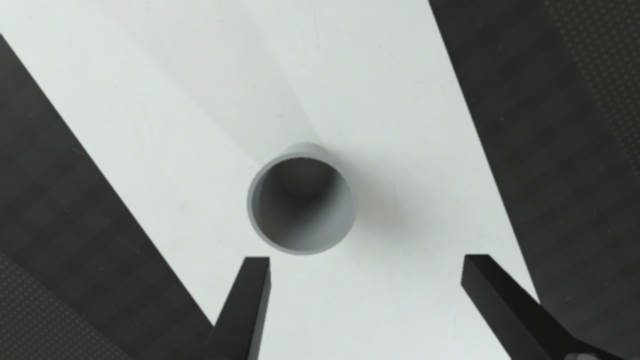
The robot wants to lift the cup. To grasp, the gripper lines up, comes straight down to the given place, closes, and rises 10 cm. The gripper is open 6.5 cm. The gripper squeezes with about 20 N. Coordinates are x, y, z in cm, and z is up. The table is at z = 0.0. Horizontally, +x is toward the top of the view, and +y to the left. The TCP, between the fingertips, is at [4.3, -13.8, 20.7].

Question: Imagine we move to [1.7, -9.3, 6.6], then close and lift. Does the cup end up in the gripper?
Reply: Yes
